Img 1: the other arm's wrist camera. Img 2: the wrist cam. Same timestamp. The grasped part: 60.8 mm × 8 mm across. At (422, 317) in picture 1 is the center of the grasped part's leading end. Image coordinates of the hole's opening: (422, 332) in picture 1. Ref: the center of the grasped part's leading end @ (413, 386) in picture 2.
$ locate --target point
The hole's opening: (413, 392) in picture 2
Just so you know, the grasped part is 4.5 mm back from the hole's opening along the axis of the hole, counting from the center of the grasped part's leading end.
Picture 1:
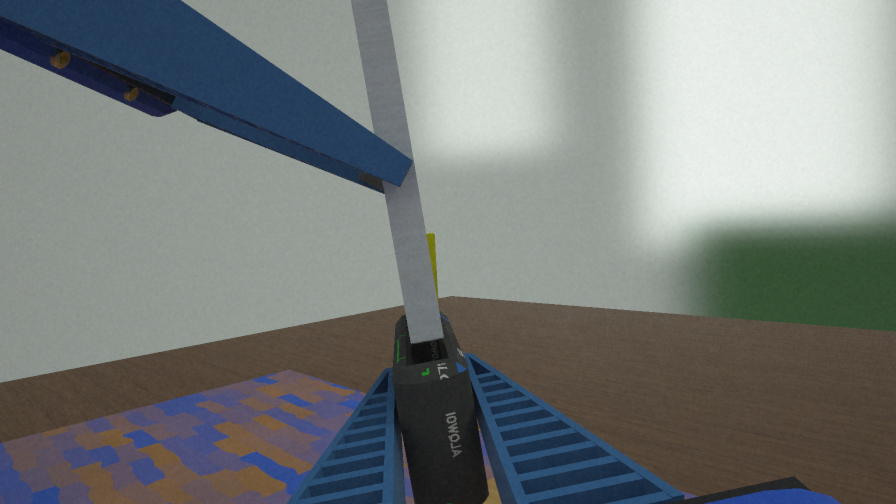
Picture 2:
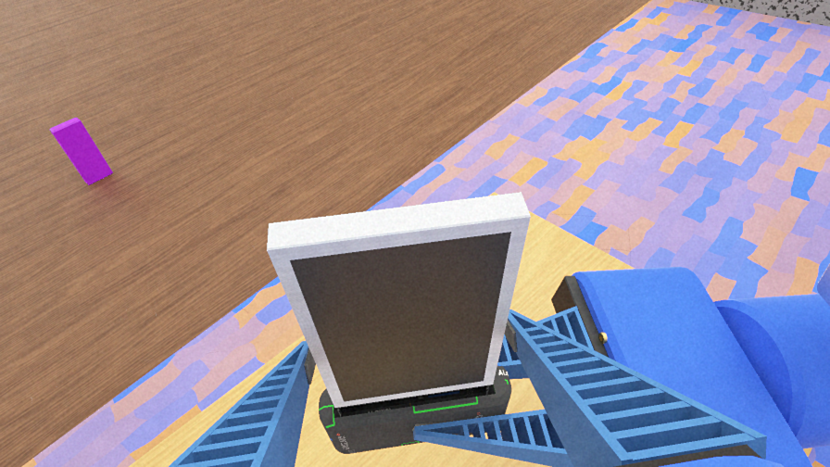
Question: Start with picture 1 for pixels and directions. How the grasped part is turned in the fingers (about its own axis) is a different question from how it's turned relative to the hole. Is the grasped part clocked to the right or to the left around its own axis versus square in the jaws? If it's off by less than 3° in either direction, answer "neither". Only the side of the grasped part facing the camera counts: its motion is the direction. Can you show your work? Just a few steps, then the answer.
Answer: Across its tip, its midline runs from (409, 319) to (436, 314)
Square in the fingers, that would run from (409, 319) to (436, 314)
So it's rolled about 0°
Answer: neither
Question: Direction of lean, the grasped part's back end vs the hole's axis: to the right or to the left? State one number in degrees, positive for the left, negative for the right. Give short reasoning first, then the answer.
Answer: Tip at (422, 317)
50 mm back along its center line: (393, 148)
If it were straight, that would be at (393, 148)
The difference has a component of 0.1 px to the right
At about 3.48 px/mm, that's 0.1 / 3.48 = 0.0 mm
Its back end leans asin(0.0 / 50) = 0° that way
Answer: 0
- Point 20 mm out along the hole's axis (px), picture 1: (411, 266)
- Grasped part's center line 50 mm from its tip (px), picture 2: (407, 322)
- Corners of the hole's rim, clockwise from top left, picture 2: (332, 391), (489, 368), (495, 393), (333, 418)
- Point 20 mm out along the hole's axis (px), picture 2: (412, 371)
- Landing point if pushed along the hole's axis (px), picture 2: (413, 390)
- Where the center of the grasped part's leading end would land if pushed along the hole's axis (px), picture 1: (425, 332)
